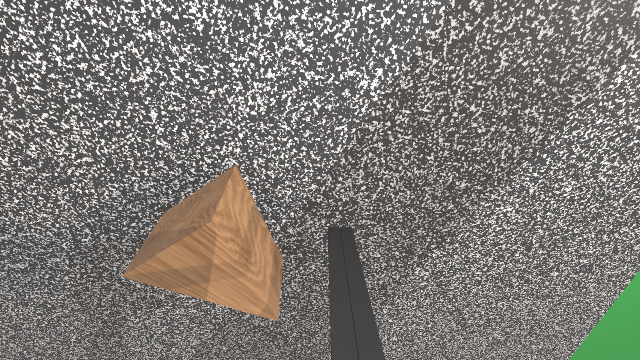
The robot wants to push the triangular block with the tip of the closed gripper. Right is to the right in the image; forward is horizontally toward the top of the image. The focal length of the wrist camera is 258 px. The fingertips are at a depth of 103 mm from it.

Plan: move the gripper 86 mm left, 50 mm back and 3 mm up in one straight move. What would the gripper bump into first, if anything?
The triangular block

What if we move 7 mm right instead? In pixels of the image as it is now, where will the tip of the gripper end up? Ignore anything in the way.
(356, 231)
